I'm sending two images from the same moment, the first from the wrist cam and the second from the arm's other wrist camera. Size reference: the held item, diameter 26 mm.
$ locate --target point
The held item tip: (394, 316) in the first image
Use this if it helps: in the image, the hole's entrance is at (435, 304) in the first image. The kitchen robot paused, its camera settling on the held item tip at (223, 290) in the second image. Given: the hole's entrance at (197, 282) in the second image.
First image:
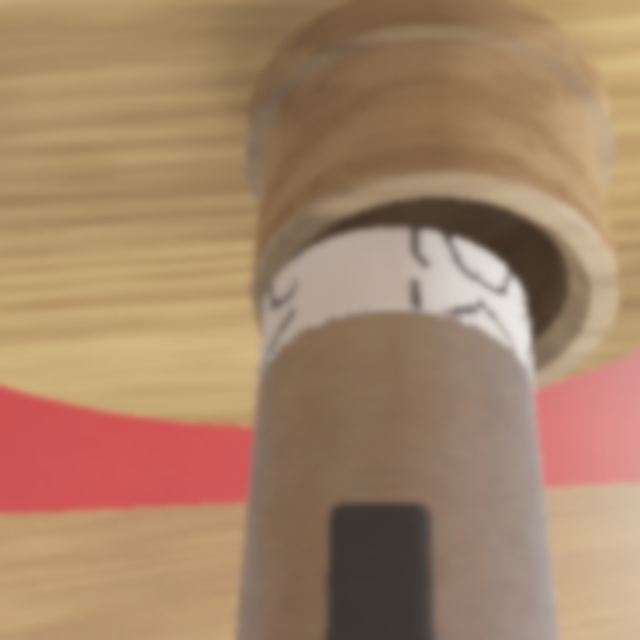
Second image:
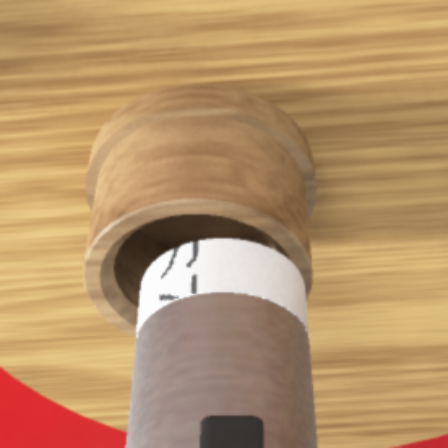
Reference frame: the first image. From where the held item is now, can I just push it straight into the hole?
Not yet. Shift the held item 4.1 mm right. Then guide it straight in.
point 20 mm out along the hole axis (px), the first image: (441, 482)
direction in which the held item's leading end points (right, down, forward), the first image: [0.00, -0.58, 0.82]
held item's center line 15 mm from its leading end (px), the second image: (222, 375)
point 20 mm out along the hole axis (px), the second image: (193, 393)
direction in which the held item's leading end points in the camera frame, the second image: [0.00, -0.62, 0.78]
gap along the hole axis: 1.6 mm
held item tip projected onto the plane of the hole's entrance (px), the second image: (223, 282)
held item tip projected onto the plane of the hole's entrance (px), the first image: (394, 303)
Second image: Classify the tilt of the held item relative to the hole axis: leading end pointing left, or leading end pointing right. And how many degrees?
0°
